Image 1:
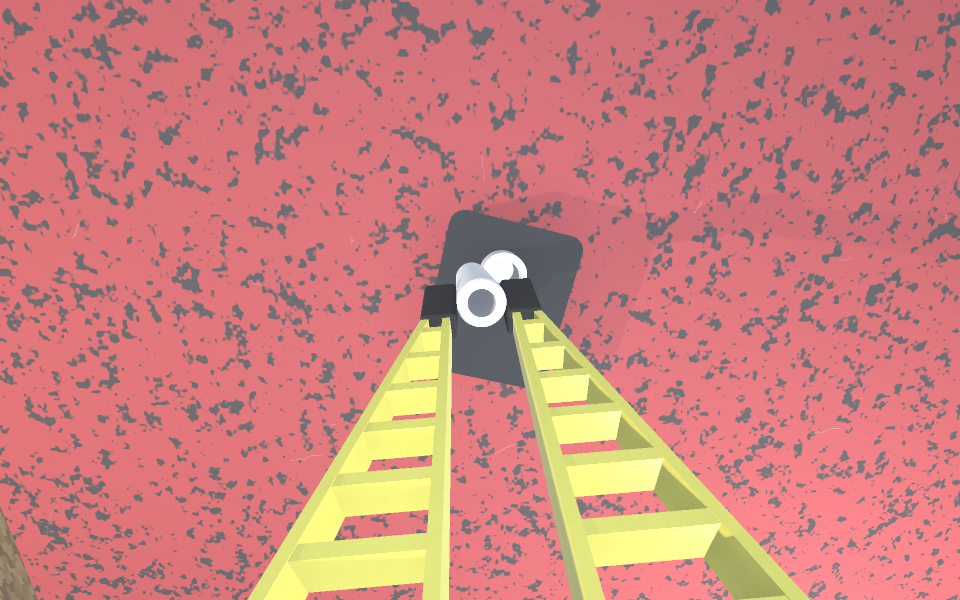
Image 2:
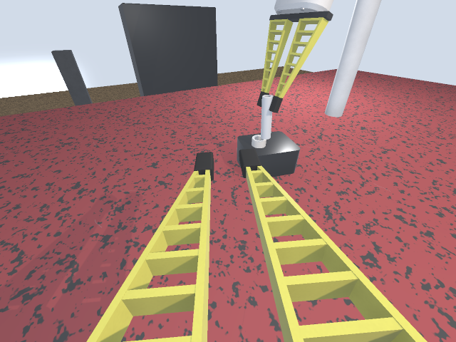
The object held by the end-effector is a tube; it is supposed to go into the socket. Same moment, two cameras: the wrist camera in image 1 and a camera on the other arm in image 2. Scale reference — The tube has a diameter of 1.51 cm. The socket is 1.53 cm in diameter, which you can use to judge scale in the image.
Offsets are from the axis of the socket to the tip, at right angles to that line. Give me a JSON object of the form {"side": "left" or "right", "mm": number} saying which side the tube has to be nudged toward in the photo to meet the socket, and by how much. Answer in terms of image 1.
{"side": "right", "mm": 16}
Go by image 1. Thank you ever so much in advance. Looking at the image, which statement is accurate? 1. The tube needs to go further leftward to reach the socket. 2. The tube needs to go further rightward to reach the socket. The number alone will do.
2
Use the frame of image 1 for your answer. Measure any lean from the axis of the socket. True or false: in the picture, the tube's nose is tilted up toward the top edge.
False
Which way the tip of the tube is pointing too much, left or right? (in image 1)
It points too much to the left.
